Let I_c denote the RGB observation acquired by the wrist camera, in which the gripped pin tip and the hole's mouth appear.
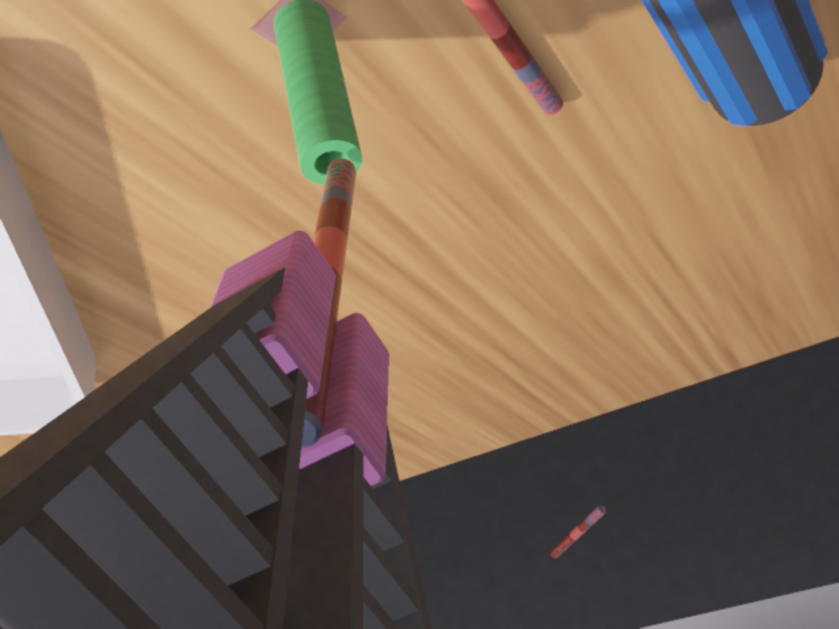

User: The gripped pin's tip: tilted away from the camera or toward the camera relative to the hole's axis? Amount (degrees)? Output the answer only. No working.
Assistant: away, 27 deg
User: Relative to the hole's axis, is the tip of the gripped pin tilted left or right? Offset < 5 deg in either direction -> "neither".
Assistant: right
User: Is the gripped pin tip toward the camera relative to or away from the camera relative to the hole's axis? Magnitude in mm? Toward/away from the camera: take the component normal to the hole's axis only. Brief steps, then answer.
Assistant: Tip at (342, 170), hole at (331, 163)
Gap along the axis ≈ 2.5 mm
Pushed straight in, it lands at (339, 159)
Its miss has a component of 2.4 px toward the camera
Scale that way ≈ 4.41 px/mm
Offset = 2.4 / 4.41 = 0.5 mm
=> toward, 0.5 mm
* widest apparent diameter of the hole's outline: 33 px
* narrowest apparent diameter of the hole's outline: 23 px
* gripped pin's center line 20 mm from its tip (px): (333, 222)
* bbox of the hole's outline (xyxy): [315, 151, 347, 175]
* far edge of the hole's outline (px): (334, 174)
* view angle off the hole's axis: 47 deg
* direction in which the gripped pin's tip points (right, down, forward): [0.00, -0.50, 0.87]
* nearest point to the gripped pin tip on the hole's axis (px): (333, 174)
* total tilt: 28 deg
